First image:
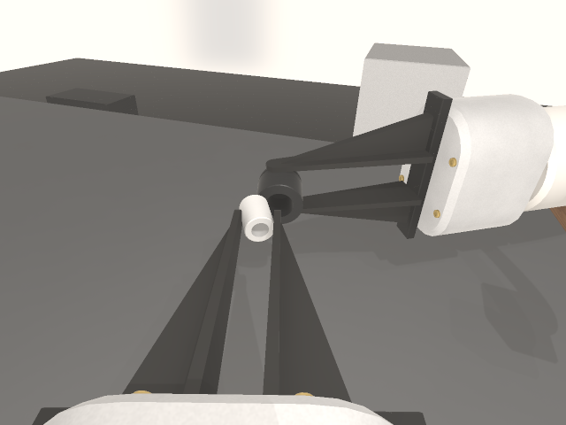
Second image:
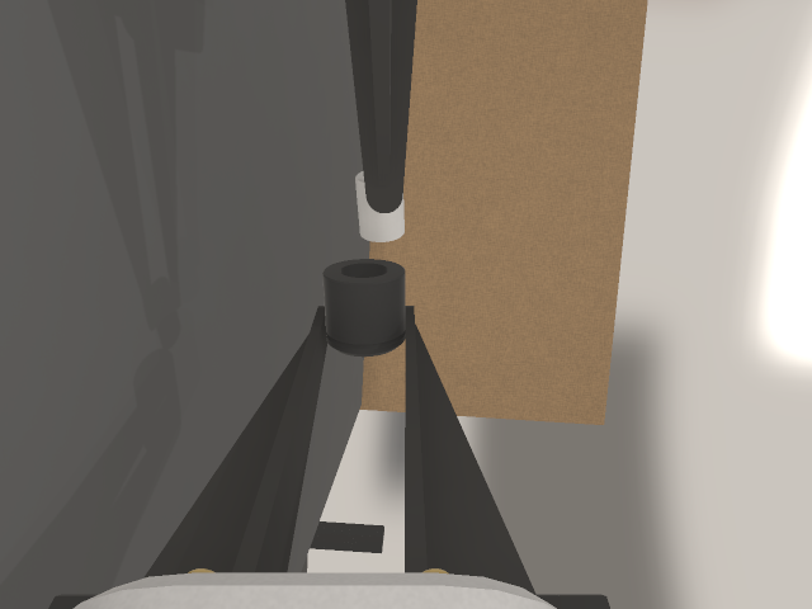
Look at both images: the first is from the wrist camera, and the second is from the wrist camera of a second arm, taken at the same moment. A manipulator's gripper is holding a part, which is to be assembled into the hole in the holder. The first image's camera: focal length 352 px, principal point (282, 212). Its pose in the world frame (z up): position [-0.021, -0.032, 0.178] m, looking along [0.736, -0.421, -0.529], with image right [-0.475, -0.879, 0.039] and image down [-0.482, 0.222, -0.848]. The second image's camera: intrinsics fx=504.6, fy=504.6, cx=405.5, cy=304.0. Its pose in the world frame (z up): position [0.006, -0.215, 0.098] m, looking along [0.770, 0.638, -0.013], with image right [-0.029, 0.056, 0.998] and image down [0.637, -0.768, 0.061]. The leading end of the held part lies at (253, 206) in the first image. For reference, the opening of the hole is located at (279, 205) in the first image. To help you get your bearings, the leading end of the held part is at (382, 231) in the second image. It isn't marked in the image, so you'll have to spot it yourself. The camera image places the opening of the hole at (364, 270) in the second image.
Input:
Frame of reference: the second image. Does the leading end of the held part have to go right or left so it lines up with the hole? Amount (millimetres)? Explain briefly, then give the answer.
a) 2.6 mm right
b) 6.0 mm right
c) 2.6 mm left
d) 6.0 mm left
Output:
Leading end at (382, 231), hole at (364, 270)
Gap along the axis ≈ 9.0 mm
Pushed straight in, it lands at (382, 258)
Its miss has a component of 18.9 px right
Scale that way ≈ 3.16 px/mm
Offset = 18.9 / 3.16 = 6.0 mm
Answer: d
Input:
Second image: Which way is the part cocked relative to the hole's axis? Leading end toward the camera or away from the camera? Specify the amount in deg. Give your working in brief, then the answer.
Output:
If it were straight, the part would be seen about 77° from end-on
It's seen about 63° from end-on
Its tail end leans 77 - 63 = 14° toward the camera, so its leading end points away from the camera
Answer: Away, 14°
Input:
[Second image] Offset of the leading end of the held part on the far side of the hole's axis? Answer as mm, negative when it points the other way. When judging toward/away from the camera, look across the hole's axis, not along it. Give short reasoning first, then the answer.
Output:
The second image: leading end at (382, 231), hole at (364, 270)
The first image: leading end at (253, 206), hole at (279, 205)
Let g be the gap along the axis, d the offset away from the second image's camera, and s the offset to the right in the second image
s ≈ 6.0 mm
In the second image it looks 12.2 mm out along the axis: 0.95 g + 0.3 d - 0.01 s = 12.2
In the first image it looks -12.7 mm across the axis (right is positive): -1.0 d - 0.1 s = -12.7
Solving: g = 9.1 mm, d = 12.1 mm
Answer: 12.1
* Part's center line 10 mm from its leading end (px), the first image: (257, 218)
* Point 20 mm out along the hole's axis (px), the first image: (278, 228)
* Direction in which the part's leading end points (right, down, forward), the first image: [-0.22, -0.58, 0.78]
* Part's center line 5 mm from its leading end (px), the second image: (381, 217)
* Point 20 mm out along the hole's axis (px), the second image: (362, 204)
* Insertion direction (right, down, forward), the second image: [0.00, 0.93, 0.37]
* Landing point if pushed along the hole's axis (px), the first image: (255, 197)
